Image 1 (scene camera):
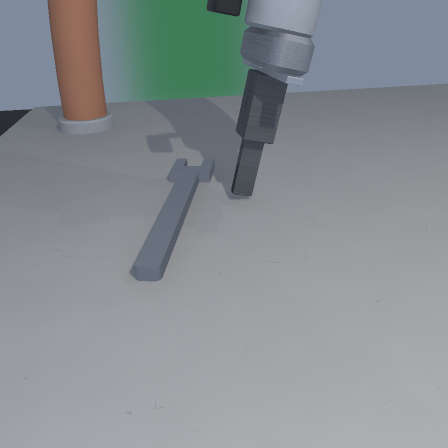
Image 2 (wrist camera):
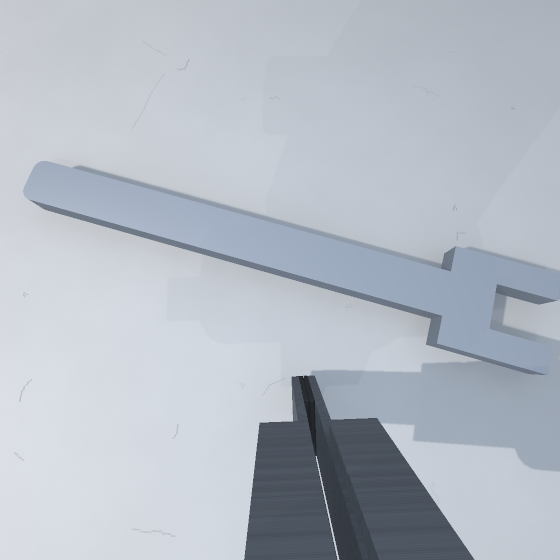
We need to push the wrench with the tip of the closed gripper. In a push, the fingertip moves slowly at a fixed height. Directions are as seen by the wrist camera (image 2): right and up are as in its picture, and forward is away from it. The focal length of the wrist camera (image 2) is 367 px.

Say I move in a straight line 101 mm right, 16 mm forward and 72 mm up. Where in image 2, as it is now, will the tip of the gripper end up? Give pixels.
(510, 239)

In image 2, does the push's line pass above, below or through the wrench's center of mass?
Below it

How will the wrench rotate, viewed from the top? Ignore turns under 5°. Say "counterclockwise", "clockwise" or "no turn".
counterclockwise

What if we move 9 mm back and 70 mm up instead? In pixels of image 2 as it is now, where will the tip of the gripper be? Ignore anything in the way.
(305, 236)
